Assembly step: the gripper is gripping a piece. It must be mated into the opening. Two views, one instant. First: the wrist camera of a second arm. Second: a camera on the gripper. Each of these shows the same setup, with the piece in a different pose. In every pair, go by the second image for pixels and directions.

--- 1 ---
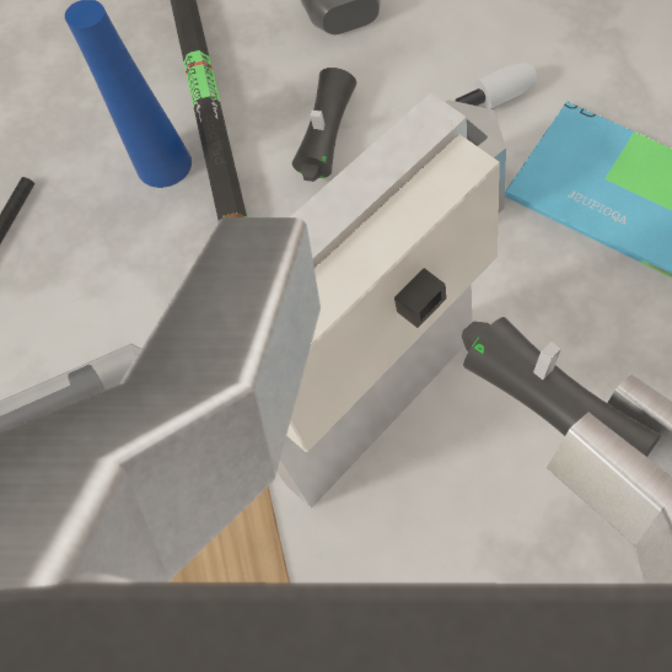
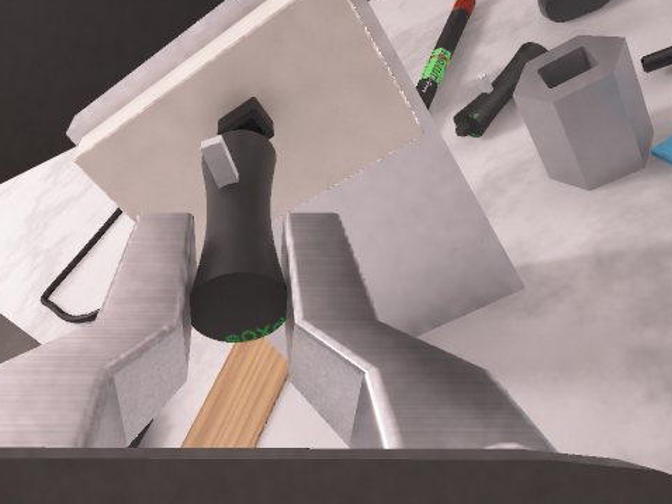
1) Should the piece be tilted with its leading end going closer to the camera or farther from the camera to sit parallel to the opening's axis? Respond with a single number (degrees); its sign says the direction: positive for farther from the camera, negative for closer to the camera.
0
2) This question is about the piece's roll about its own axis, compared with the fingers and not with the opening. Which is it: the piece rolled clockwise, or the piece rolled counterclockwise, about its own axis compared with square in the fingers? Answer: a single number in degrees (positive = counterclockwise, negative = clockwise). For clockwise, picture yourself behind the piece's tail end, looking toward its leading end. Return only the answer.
21
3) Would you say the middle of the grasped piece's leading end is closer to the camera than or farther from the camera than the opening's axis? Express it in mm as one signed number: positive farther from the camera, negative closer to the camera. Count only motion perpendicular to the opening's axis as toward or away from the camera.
-2

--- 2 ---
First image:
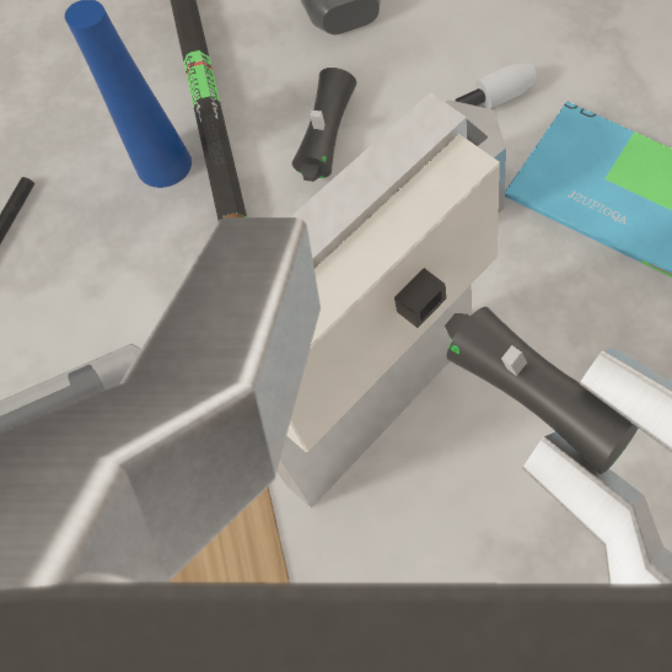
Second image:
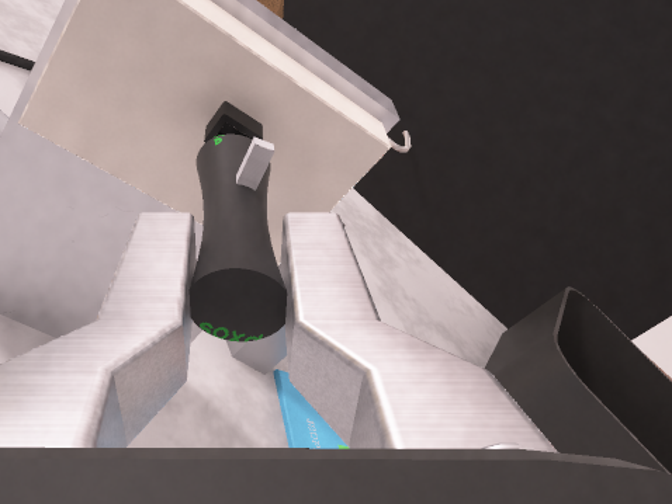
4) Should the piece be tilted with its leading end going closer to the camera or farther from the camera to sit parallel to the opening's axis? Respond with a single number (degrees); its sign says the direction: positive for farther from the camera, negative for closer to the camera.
-3
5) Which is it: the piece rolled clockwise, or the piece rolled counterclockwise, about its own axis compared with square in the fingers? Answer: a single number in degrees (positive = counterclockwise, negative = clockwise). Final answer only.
-22
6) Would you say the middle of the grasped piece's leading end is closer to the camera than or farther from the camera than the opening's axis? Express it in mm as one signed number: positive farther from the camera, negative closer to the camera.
0

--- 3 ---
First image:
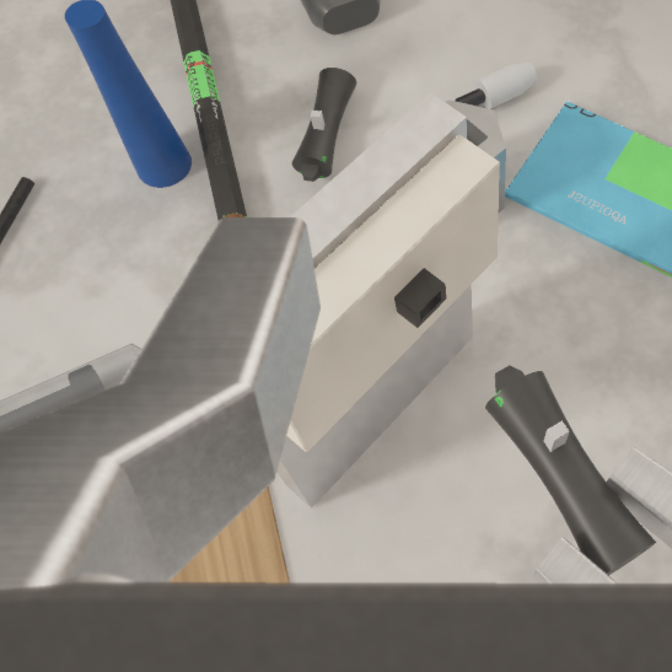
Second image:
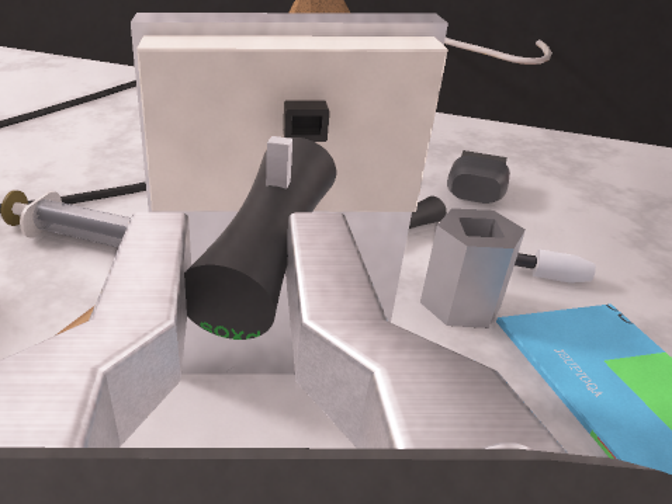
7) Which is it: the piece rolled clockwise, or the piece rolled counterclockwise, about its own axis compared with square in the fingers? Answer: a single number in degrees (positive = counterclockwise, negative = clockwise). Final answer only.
0
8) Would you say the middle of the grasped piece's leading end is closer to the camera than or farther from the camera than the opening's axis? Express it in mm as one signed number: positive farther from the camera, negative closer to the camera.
-3

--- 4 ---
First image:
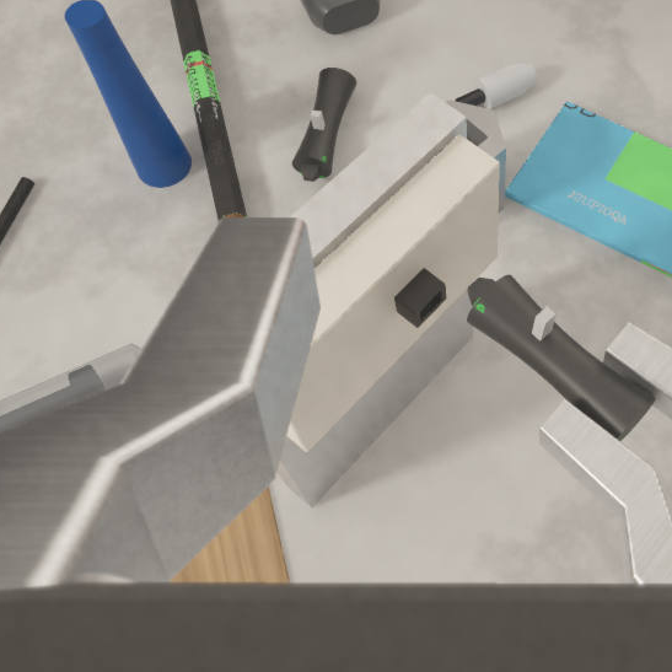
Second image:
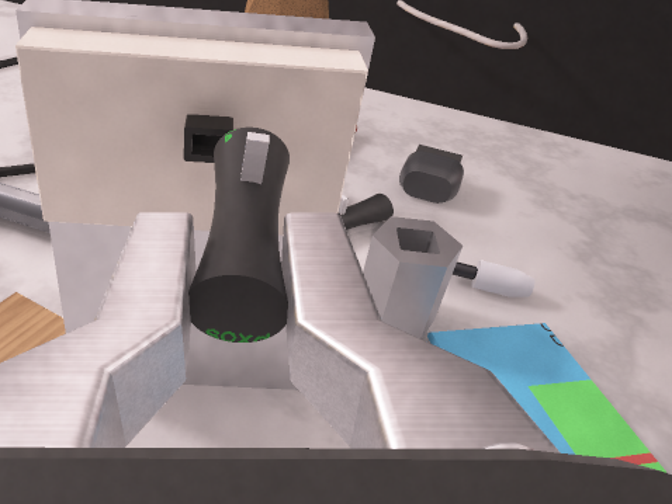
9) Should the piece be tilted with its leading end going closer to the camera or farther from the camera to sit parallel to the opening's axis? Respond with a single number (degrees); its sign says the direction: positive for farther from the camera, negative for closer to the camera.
2
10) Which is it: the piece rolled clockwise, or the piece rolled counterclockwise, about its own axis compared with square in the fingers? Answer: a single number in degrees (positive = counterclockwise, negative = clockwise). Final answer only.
-7
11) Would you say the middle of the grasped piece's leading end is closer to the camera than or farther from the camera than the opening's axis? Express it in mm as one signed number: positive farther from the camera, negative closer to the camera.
-3

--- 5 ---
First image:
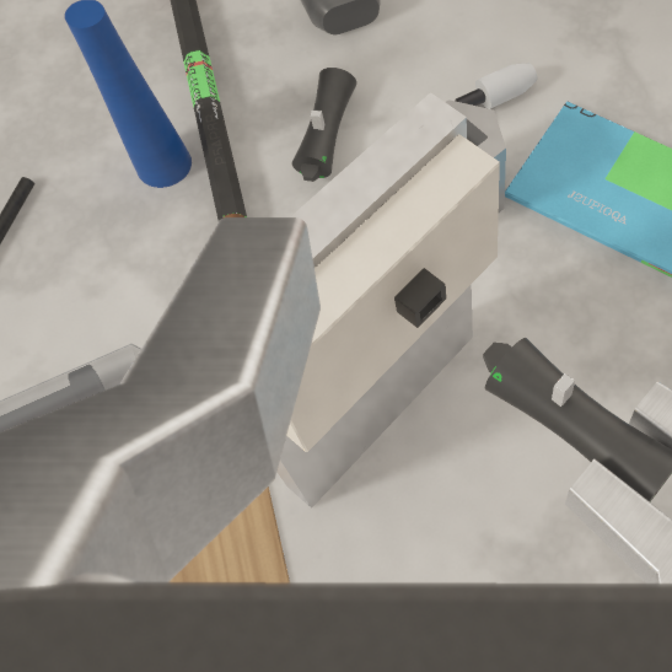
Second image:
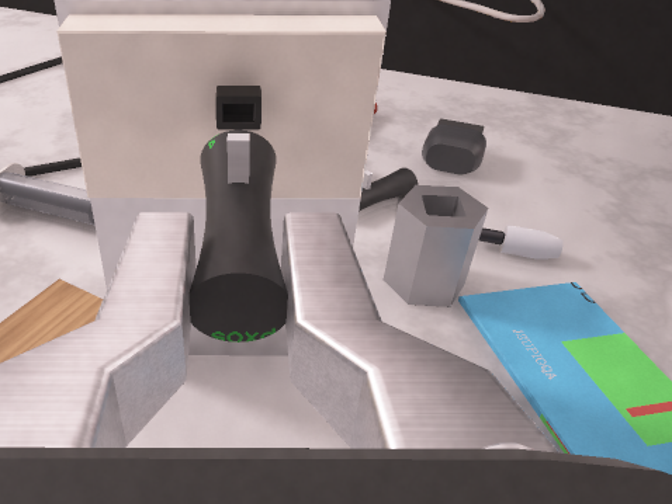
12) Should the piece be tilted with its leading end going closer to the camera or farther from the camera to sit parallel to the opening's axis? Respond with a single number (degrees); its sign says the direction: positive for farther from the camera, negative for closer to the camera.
0
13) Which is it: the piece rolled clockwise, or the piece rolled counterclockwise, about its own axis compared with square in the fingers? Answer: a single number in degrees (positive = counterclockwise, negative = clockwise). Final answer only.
0
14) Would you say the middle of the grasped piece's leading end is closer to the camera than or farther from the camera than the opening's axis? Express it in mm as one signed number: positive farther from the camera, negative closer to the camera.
0
